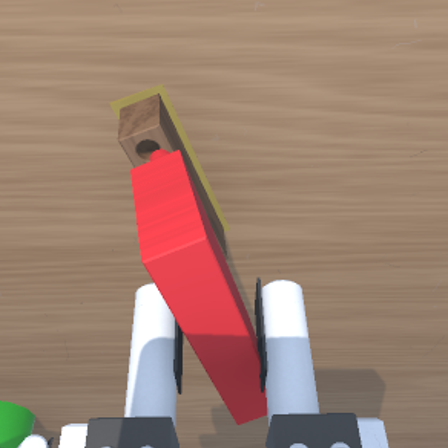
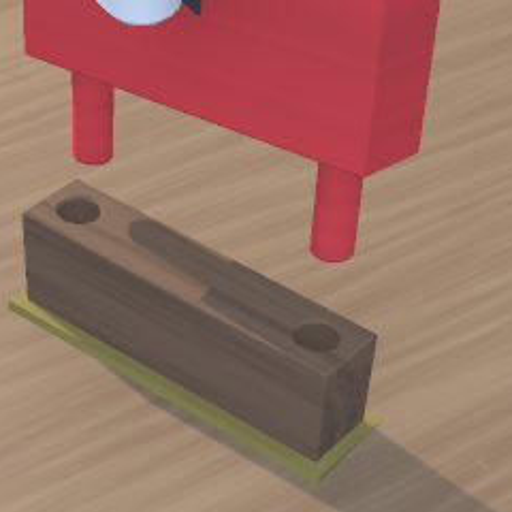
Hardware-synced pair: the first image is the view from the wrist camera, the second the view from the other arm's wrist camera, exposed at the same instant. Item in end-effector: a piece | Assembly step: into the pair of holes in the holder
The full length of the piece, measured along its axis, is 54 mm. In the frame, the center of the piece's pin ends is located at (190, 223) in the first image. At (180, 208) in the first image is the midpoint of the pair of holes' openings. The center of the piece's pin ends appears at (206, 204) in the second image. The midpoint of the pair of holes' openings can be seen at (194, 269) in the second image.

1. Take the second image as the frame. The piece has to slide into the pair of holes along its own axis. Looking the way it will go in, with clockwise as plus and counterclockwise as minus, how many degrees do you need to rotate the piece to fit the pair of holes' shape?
-2°

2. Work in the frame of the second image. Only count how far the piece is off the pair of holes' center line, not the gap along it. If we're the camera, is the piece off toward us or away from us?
away from us

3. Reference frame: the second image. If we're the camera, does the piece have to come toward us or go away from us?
toward us

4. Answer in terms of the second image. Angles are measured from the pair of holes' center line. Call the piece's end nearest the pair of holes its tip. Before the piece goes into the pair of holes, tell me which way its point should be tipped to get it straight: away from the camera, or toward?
Away

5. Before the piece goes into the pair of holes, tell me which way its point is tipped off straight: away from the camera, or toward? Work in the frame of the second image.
Toward

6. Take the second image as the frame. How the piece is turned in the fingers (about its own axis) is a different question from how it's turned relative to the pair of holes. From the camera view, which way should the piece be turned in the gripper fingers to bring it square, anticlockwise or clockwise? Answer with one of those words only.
clockwise

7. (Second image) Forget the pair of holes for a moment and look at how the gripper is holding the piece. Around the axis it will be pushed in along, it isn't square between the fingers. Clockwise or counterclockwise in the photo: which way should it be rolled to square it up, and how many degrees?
clockwise, 17 degrees
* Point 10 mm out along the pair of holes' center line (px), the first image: (181, 228)
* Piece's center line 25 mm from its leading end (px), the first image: (203, 273)
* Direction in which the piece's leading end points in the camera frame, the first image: [-0.18, -0.64, 0.74]
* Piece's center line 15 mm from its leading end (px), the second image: (211, 106)
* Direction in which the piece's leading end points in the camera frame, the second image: [-0.06, 0.77, 0.64]
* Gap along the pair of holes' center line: 10 mm
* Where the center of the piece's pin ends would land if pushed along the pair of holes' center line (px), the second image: (203, 258)
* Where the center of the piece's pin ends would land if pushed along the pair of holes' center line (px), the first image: (188, 203)

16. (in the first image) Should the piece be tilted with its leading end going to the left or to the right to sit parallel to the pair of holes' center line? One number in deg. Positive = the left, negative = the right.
-6

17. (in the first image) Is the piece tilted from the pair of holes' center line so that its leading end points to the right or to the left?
Left

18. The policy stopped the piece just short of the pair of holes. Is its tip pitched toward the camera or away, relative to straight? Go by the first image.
Its tip is pitched away from the camera.

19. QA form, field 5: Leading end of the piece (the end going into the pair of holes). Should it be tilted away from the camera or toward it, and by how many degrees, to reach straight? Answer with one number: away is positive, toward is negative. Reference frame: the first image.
-9°
